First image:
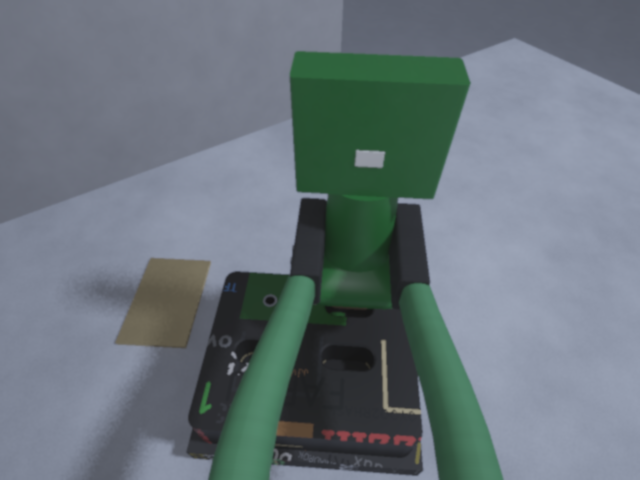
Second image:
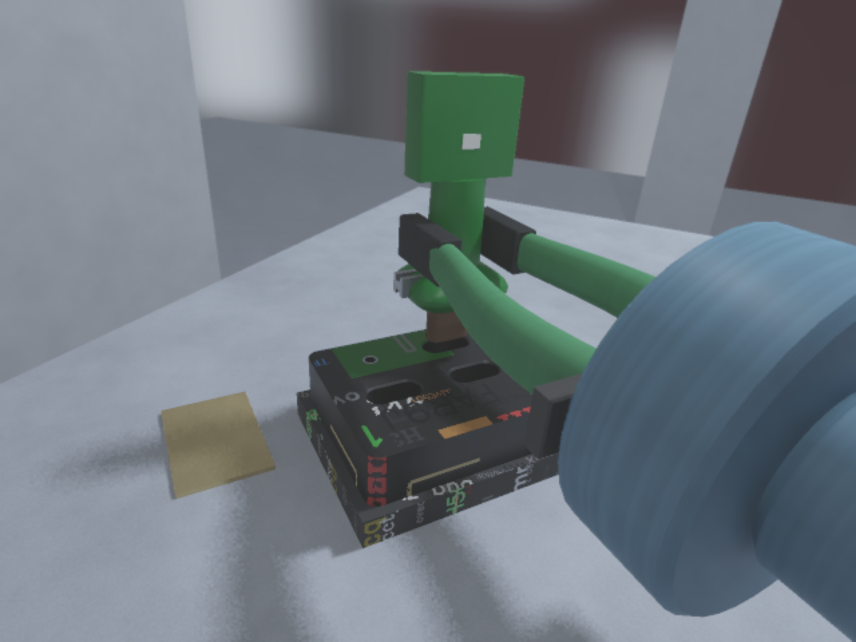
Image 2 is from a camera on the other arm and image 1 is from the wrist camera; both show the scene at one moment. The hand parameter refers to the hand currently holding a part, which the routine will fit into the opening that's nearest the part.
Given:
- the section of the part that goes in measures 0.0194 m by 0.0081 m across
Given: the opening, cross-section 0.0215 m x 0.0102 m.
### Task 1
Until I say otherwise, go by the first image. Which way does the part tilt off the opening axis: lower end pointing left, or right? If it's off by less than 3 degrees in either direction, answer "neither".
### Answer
neither
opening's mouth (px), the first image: (349, 305)
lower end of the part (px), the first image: (349, 301)
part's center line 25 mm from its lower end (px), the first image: (354, 267)
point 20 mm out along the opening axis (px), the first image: (352, 280)
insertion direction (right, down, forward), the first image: [-0.01, 0.63, 0.78]
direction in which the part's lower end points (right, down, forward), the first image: [-0.01, 0.63, 0.78]
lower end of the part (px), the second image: (446, 335)
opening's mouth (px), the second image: (445, 343)
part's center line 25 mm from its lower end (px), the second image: (450, 282)
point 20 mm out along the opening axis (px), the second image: (449, 301)
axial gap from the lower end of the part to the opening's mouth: 3.7 mm
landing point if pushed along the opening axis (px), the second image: (445, 343)
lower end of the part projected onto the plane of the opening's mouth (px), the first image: (349, 305)
